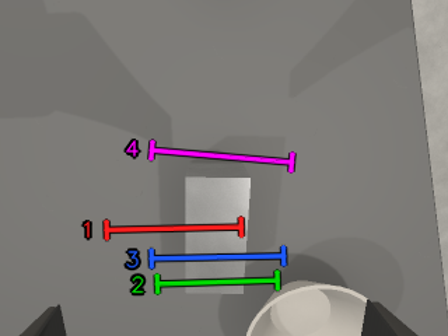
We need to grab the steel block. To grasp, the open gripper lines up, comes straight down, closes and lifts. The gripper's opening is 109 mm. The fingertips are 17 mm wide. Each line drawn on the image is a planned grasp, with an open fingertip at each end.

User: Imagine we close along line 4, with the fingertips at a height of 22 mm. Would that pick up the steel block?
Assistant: No
